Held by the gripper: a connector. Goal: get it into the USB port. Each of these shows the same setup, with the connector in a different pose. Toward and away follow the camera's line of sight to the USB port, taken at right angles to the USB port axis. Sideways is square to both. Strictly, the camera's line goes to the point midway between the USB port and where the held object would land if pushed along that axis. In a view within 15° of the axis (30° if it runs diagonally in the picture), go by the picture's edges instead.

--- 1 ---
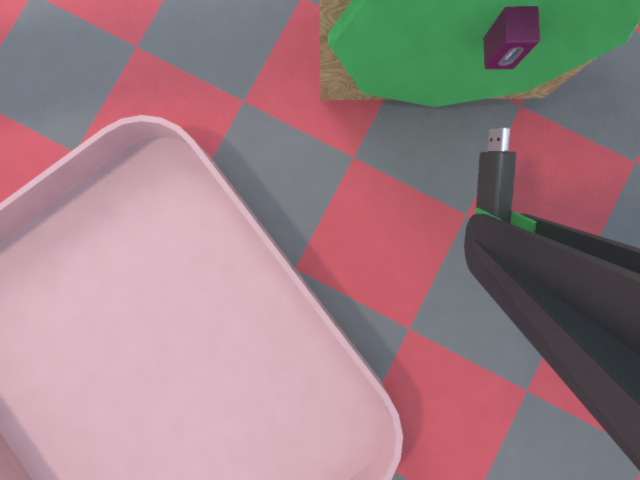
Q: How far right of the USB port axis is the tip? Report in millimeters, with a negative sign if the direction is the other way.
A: -4.0

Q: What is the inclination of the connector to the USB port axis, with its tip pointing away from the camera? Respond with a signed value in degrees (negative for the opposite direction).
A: -15

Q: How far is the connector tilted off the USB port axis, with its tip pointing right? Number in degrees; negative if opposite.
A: 7

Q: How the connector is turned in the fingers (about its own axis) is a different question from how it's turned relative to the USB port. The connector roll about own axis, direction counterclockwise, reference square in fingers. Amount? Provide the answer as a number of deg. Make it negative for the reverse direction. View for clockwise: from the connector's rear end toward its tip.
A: -10

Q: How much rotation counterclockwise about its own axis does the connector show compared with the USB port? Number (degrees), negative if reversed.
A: -10
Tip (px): (499, 128)

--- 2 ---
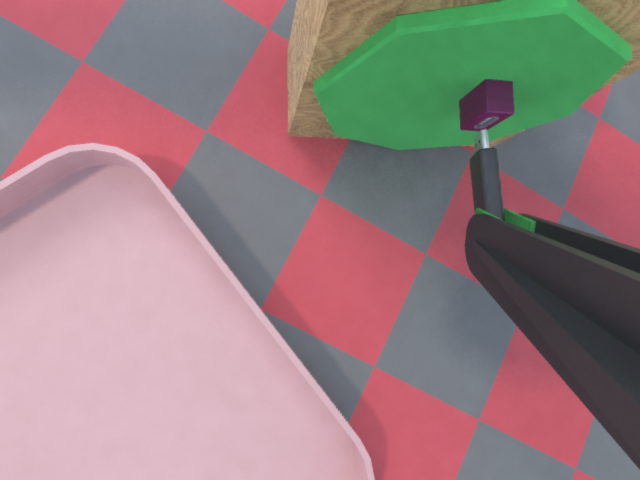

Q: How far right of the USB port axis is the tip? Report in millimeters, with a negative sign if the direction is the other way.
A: -1.9

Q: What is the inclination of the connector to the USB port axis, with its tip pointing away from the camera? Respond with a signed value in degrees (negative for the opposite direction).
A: 0

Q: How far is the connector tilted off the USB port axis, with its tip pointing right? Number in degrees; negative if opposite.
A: -3

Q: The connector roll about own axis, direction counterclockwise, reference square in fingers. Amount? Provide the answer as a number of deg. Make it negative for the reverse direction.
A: 5

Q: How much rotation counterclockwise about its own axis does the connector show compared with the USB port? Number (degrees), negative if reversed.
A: 16
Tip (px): (480, 133)

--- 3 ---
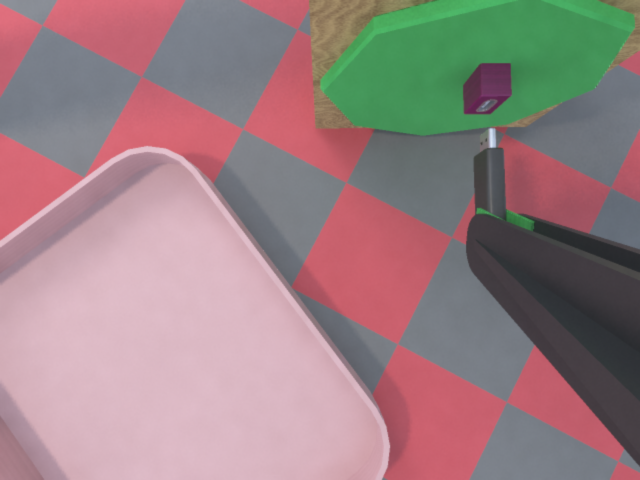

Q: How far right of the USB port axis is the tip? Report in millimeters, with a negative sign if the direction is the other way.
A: 0.0

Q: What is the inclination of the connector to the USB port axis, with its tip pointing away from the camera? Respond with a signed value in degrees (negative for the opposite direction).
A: 0

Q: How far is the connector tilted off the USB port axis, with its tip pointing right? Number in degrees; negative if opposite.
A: 0

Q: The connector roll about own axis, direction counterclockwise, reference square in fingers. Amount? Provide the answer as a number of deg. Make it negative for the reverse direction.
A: 0

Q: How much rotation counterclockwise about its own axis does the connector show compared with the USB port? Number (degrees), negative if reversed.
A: 0
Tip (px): (487, 132)

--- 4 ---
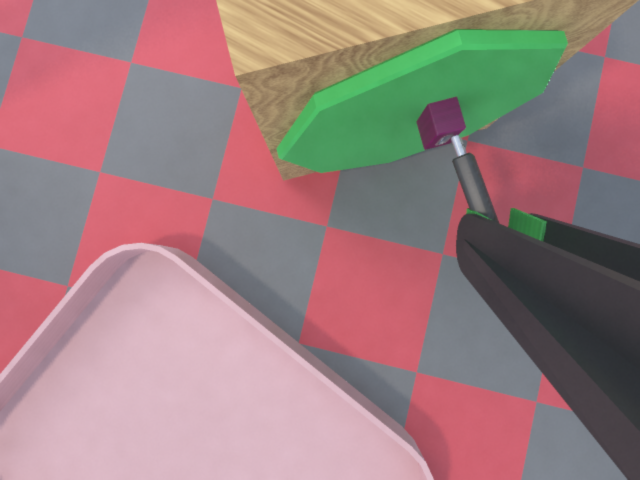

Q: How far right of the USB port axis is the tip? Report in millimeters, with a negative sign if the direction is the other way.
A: 3.7

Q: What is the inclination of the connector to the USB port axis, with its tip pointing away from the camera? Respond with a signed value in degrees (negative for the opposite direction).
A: -2

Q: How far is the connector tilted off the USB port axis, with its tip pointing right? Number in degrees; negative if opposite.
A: -4

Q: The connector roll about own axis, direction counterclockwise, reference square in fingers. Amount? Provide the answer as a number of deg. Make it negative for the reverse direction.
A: 30

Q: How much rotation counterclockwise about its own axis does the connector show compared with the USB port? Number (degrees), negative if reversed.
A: 30
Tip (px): (455, 137)

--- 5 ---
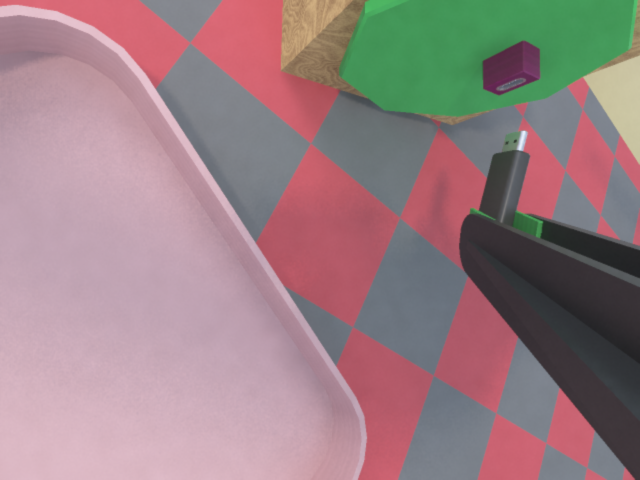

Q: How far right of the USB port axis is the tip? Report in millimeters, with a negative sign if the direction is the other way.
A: 1.6

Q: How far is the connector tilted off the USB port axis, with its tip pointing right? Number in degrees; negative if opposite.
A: 14

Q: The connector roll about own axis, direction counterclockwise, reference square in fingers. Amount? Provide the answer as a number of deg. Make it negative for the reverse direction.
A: -16

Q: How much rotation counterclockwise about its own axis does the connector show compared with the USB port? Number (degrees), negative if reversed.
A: 15
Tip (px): (516, 133)
